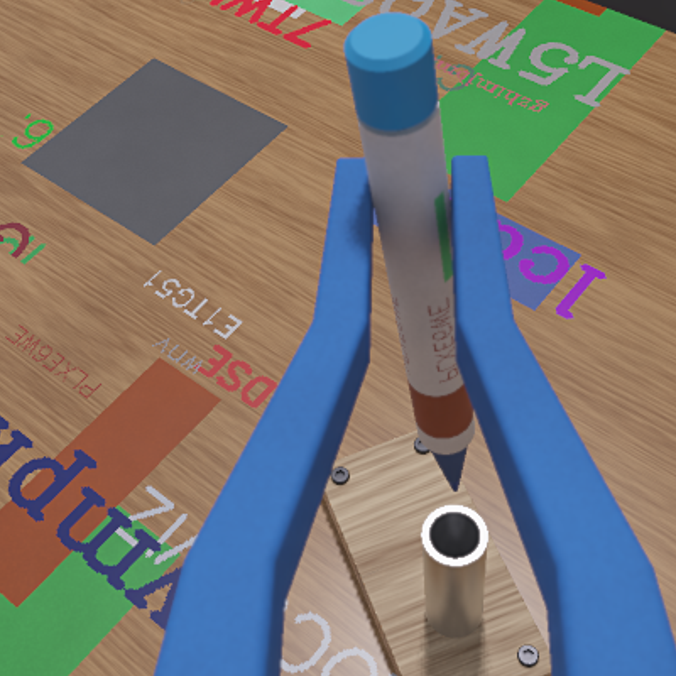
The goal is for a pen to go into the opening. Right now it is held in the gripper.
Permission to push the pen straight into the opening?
No. Tilt the pen's tail end 4° right, pivoting on its leading end. Then slide it straight in.
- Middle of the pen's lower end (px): (455, 489)
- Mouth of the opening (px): (454, 534)
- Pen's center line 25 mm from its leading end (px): (445, 426)
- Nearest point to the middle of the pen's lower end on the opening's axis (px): (455, 488)
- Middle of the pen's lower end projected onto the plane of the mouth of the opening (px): (454, 535)
